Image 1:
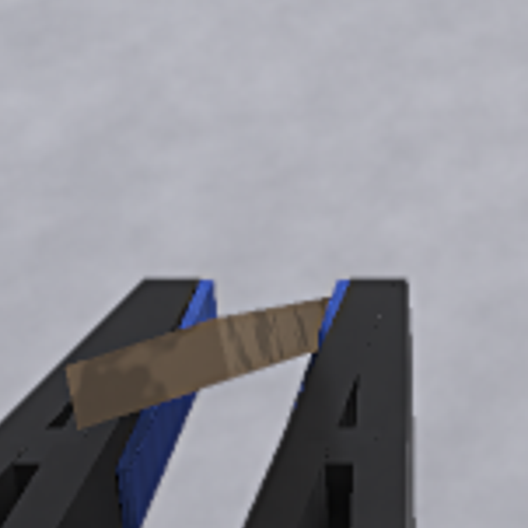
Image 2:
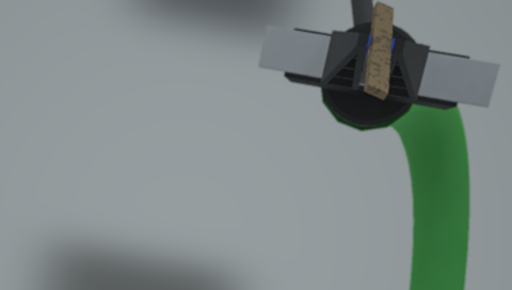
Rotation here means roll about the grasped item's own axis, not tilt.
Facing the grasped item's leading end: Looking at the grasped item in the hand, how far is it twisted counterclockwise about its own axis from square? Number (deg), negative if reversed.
-17.6
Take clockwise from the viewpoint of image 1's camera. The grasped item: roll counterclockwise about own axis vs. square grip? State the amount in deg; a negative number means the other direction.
17.6
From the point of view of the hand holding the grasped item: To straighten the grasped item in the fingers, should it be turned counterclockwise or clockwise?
clockwise
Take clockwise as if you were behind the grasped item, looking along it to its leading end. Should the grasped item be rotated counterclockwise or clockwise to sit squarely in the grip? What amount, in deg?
17.6° clockwise
